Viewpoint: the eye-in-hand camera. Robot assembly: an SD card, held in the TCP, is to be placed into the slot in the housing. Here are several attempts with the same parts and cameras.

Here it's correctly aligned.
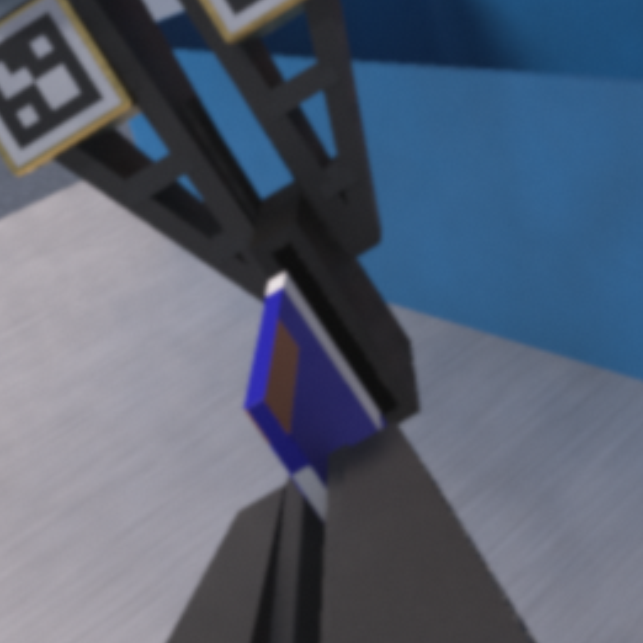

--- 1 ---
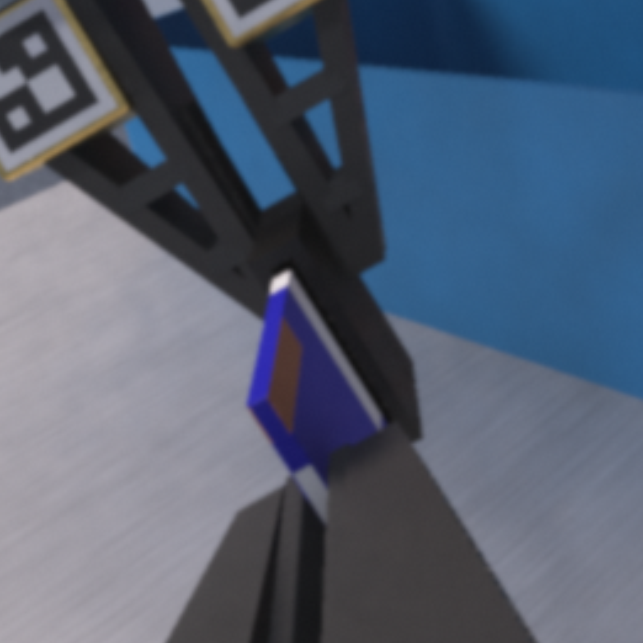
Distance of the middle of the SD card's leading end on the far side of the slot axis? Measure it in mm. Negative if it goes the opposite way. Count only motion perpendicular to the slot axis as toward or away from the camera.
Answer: 0.1

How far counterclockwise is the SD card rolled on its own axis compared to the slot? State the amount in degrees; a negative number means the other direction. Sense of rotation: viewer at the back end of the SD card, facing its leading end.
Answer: 0

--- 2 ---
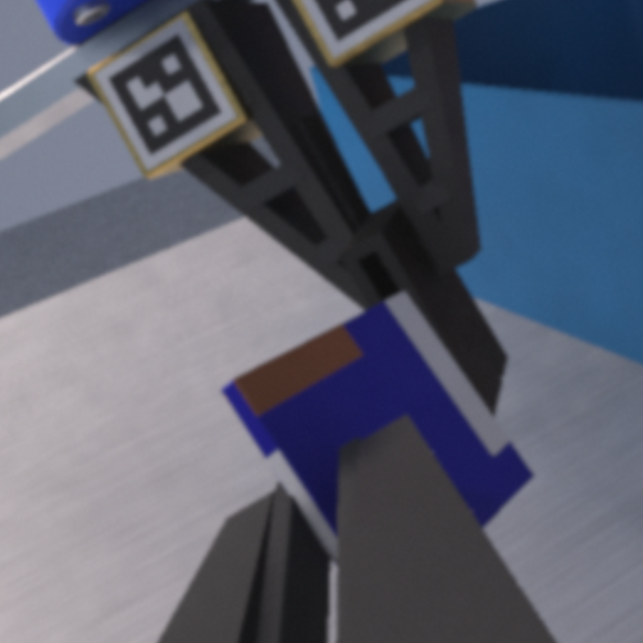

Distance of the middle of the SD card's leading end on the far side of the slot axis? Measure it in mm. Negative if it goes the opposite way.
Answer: -5.1

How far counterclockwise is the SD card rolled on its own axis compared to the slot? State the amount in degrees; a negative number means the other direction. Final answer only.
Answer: 10

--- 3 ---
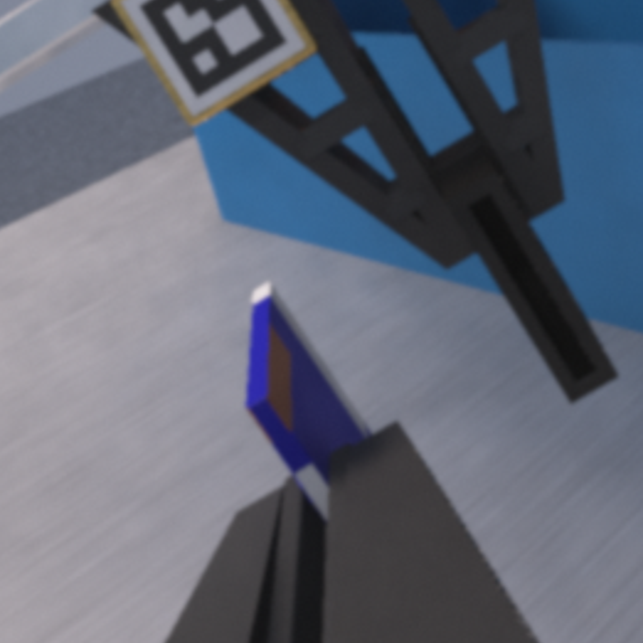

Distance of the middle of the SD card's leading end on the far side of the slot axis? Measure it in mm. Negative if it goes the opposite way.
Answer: 4.3

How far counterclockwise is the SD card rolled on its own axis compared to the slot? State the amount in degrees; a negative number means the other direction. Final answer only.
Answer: 0

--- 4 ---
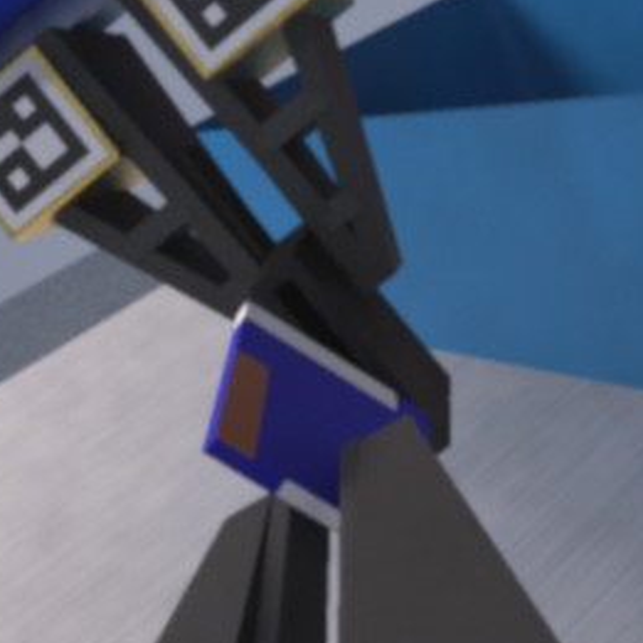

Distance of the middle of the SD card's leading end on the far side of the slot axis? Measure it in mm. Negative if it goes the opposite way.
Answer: -0.4

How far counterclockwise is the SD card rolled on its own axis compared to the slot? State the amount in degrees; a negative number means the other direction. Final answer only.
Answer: 16

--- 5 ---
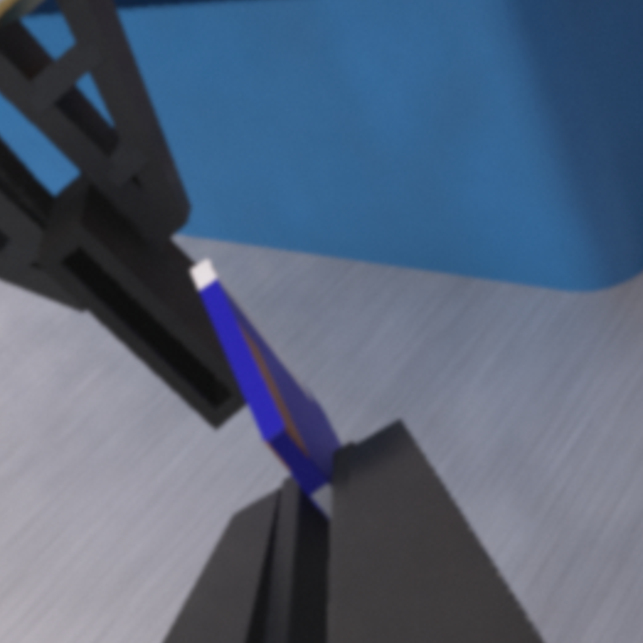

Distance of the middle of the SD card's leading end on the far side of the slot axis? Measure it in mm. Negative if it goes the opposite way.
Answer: 0.8

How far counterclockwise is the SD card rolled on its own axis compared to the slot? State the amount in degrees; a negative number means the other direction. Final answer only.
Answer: -8

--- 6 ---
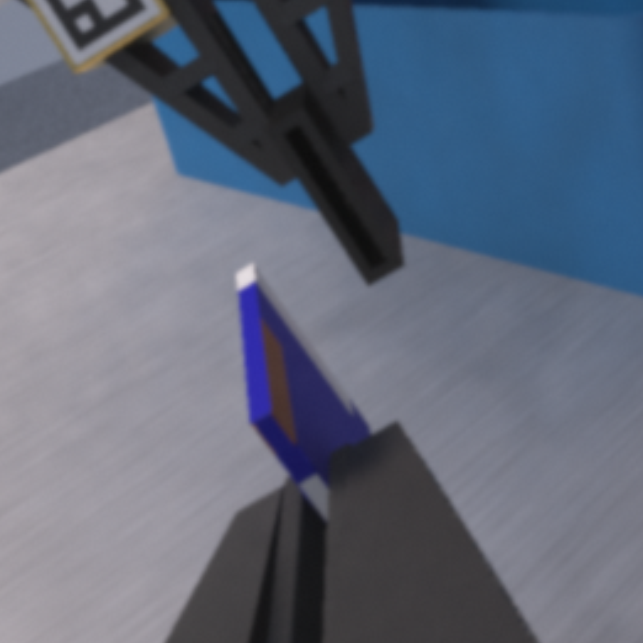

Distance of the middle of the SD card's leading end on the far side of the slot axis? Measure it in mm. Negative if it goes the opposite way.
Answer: 4.5

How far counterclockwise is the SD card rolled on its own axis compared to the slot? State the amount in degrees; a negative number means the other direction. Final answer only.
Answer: 0
